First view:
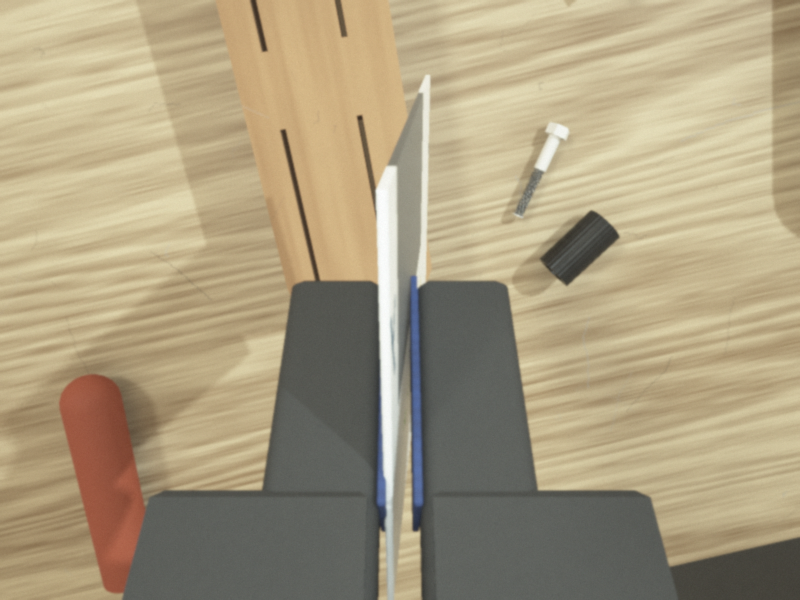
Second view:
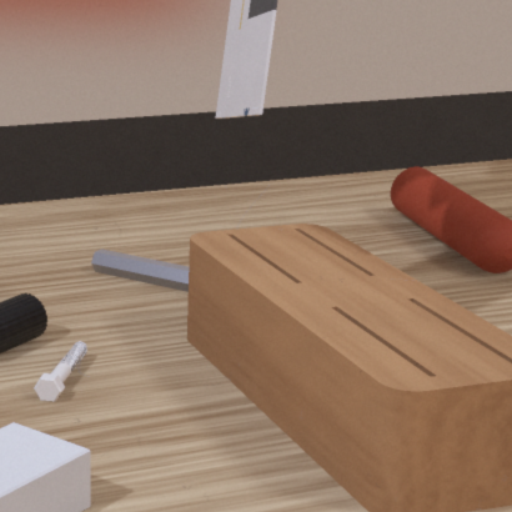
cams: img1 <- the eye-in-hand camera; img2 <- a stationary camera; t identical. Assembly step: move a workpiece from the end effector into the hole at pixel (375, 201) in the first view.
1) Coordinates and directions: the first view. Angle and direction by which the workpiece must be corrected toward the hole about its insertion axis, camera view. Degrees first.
10° counterclockwise

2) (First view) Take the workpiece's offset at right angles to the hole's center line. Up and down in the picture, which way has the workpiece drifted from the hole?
Up

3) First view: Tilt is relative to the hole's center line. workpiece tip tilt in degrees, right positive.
8

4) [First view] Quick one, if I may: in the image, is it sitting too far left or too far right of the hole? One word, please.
right

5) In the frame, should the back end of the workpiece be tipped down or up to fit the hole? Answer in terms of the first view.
up
